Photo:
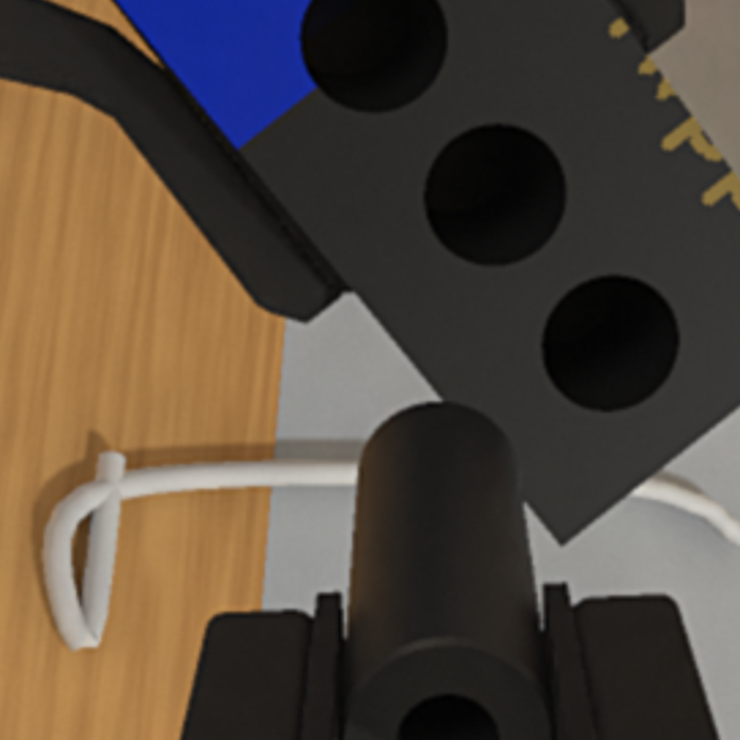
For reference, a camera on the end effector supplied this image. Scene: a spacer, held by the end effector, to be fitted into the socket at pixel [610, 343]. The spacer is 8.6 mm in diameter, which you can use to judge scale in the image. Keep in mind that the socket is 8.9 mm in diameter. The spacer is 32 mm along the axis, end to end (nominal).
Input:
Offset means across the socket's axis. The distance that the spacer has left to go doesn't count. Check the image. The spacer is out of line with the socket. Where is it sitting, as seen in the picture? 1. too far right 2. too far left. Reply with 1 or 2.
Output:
2
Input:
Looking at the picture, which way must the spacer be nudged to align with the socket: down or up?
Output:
Up
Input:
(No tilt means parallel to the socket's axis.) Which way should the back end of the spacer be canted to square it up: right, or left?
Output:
It should be canted right.
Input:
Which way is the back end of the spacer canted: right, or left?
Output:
It's canted left.
